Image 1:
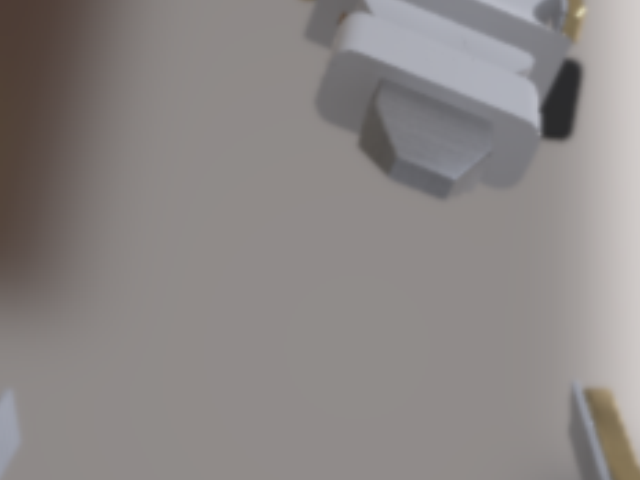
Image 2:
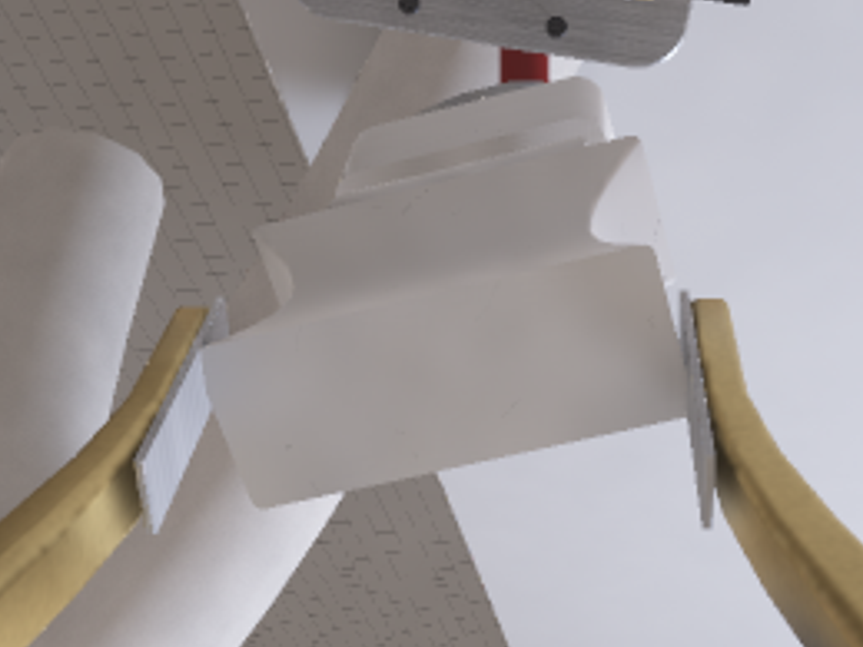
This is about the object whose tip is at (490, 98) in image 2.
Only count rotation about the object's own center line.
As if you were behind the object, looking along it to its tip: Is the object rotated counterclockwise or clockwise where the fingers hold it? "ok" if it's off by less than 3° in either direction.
Counterclockwise

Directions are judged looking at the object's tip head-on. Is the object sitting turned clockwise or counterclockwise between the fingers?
Clockwise

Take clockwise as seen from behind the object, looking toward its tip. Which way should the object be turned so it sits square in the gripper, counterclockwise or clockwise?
Clockwise

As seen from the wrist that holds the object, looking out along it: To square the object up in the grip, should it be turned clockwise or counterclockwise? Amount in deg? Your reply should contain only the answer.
Clockwise, 13°

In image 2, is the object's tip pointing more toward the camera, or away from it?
Away
